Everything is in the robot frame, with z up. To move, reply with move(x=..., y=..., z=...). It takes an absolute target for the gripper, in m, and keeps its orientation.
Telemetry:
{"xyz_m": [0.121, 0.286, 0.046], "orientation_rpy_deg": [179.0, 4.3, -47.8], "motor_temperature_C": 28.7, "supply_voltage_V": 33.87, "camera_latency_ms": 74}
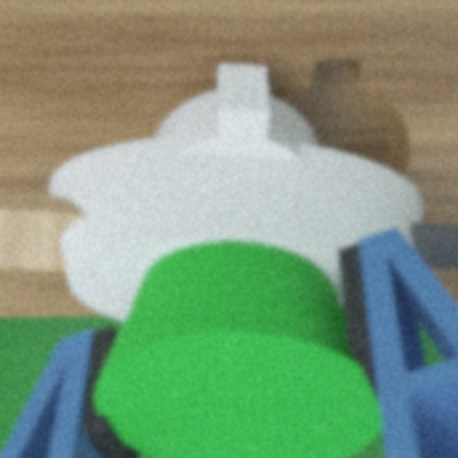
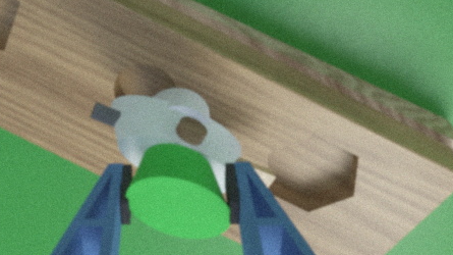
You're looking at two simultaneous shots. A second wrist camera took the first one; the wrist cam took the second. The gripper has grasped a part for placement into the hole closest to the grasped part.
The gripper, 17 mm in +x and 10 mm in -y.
move(x=0.138, y=0.276, z=0.046)
